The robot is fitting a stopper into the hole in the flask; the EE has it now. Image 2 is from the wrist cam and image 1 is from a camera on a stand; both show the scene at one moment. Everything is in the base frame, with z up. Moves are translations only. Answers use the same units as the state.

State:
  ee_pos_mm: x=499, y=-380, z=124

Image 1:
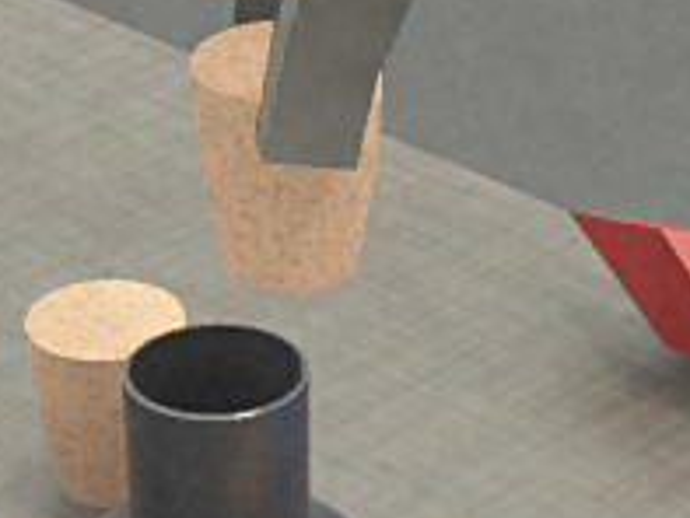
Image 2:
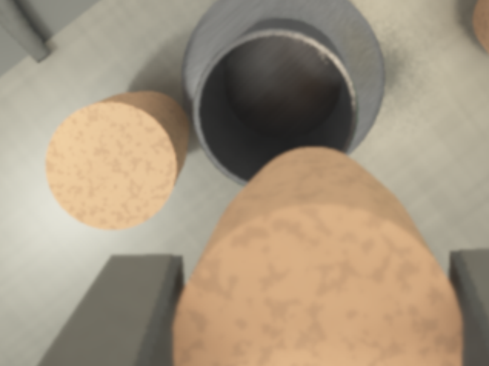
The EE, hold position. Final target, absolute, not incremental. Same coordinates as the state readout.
x=499, y=-380, z=124
